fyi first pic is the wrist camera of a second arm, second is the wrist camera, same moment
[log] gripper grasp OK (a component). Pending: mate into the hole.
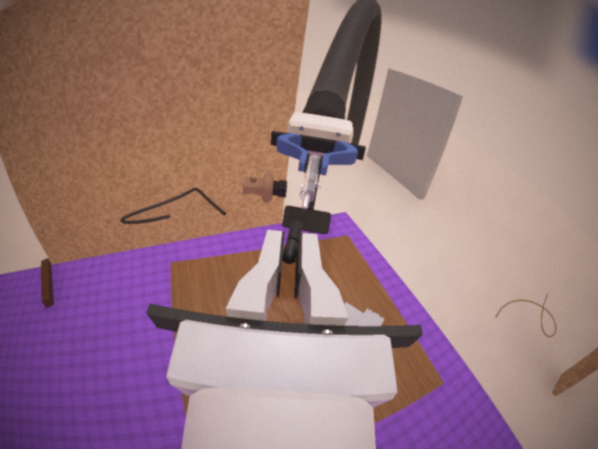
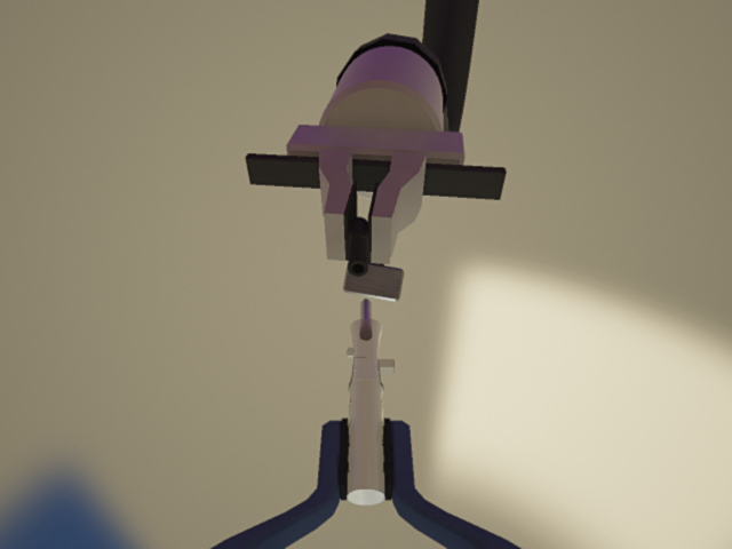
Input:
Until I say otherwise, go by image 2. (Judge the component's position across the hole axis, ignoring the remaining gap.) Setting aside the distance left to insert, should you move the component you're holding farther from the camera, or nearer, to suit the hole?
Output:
Nearer

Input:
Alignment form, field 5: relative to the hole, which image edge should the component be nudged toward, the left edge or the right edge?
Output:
Left edge

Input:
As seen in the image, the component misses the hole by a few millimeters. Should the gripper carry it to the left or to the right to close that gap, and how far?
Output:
To the left, 3 mm

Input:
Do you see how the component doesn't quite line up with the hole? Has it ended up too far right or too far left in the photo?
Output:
It's ended up too far right.
